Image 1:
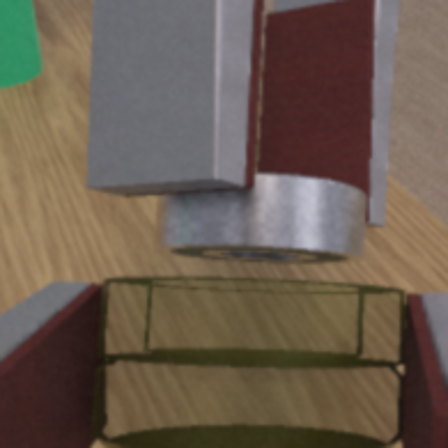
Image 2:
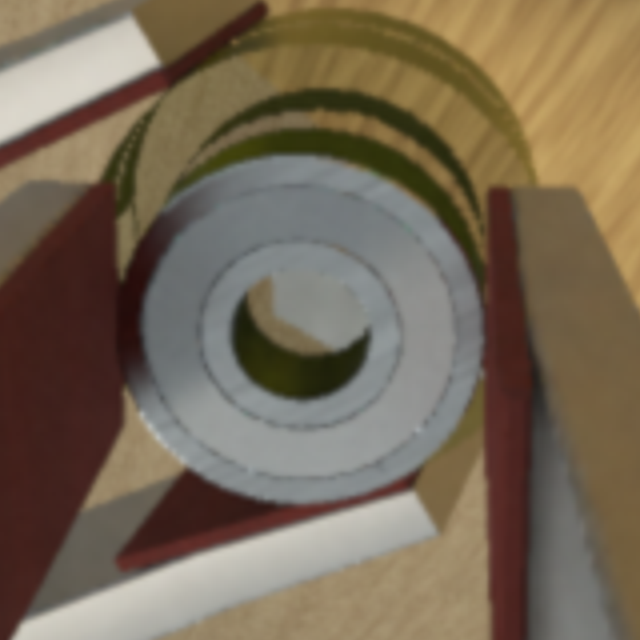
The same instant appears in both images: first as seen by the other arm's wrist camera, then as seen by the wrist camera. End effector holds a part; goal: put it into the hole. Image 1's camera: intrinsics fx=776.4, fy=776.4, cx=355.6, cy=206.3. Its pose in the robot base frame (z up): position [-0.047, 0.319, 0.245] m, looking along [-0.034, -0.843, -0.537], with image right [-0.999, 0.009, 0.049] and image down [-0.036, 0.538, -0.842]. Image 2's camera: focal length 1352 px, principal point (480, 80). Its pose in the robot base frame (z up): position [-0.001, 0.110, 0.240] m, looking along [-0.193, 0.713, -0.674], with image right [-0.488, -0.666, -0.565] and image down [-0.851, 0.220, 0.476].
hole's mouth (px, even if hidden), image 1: (258, 286)
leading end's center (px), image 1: (260, 255)
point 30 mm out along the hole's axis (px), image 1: (267, 103)
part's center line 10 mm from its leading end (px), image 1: (263, 194)
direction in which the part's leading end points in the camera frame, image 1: [-0.03, 0.99, -0.15]
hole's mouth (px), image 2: (317, 274)
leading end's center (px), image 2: (312, 293)
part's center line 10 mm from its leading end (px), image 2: (300, 334)
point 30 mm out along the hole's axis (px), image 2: (277, 409)
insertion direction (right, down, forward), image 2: [-0.01, -0.21, 0.98]
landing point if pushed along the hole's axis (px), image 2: (318, 275)
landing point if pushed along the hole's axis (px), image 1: (258, 286)
